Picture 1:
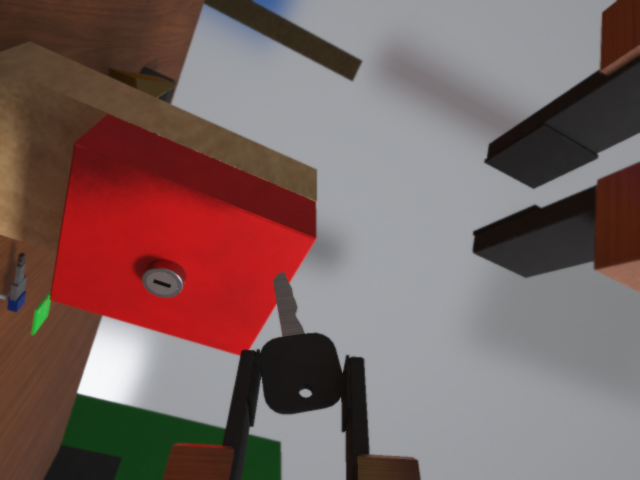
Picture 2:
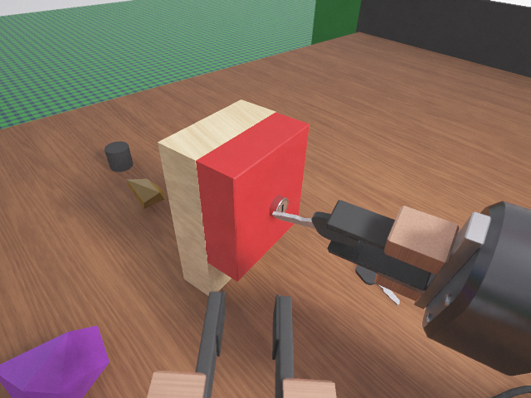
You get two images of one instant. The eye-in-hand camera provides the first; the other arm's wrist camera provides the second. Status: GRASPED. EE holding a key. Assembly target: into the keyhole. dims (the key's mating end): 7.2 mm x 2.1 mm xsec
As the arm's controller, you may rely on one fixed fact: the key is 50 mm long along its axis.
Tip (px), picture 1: (282, 274)
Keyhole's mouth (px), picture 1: (162, 283)
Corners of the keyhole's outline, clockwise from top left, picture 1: (154, 278), (171, 284), (170, 288), (152, 282)
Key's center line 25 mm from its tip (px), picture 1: (293, 332)
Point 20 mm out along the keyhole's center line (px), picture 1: (147, 317)
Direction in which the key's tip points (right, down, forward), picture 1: [-0.21, -0.68, 0.70]
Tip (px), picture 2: (273, 213)
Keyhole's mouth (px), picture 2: (282, 208)
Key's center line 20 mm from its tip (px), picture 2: (304, 221)
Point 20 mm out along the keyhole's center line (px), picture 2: (305, 219)
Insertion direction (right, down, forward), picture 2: [-0.81, -0.39, 0.44]
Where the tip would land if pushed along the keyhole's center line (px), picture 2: (244, 199)
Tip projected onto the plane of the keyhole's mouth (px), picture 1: (285, 239)
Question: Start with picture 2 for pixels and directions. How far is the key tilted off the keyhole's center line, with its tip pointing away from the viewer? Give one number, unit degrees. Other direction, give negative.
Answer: +9
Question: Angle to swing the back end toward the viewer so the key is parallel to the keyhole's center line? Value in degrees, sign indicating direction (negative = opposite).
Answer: -9
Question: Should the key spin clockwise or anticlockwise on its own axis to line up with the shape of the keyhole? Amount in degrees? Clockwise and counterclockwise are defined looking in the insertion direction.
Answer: 23 deg clockwise
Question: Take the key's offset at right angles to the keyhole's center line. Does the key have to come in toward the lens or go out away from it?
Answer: out
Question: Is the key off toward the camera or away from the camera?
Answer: toward the camera
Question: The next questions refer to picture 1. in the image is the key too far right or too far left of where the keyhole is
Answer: too far right
